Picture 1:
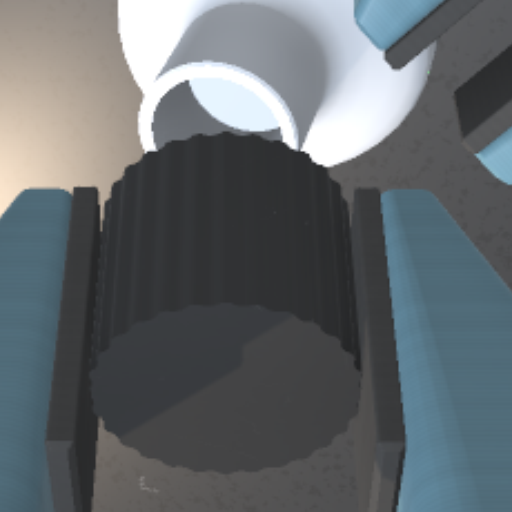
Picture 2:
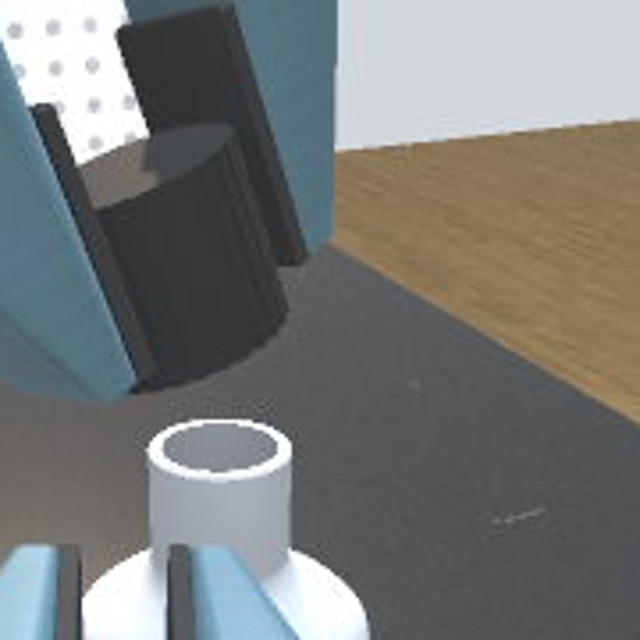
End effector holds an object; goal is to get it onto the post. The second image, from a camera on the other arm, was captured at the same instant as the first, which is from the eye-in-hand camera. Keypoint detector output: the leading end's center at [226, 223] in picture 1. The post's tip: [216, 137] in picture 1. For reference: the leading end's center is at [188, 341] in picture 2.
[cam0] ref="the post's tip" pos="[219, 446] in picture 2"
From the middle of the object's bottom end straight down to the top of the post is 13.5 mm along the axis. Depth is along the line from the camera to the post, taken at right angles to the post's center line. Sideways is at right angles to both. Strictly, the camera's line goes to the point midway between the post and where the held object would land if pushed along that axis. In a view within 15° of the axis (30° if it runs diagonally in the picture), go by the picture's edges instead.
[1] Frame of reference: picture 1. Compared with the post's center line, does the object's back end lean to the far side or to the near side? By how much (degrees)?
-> 6° to the far side

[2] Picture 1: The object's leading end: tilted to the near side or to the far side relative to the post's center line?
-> near side

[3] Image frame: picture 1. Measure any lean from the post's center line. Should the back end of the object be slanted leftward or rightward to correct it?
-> It should be slanted leftward.

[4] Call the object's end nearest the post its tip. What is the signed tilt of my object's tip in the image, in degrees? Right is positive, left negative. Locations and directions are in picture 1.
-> -17°

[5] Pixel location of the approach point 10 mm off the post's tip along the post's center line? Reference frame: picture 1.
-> [188, 191]

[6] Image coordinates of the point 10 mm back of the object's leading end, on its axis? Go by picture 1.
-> [225, 309]

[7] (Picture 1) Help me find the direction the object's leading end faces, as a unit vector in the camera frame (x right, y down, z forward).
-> [0.01, -0.69, 0.72]

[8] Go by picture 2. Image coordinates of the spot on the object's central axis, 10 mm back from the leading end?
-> [156, 253]

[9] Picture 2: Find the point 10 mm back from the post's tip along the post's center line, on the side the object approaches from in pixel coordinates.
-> [219, 362]

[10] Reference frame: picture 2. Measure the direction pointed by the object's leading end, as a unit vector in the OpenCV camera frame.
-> [0.35, 0.81, 0.47]

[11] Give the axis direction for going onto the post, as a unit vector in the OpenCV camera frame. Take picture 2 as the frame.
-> [0.04, 0.88, 0.48]

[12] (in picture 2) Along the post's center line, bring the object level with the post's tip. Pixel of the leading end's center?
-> [189, 458]

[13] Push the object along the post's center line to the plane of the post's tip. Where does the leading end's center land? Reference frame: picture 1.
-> [261, 146]

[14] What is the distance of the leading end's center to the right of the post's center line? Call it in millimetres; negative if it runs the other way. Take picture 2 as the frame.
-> -3

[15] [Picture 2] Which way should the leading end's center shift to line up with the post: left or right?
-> right

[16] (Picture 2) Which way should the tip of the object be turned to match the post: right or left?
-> Left
